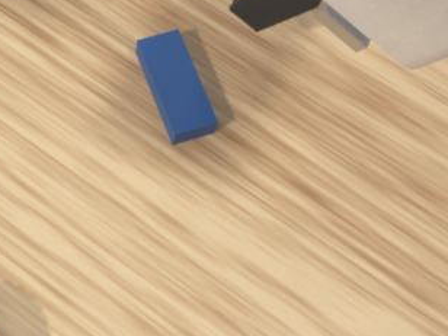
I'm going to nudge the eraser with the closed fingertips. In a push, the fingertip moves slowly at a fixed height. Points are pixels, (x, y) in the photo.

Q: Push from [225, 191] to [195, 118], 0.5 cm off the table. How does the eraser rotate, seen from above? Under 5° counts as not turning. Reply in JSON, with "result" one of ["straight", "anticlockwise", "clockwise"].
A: {"result": "straight"}
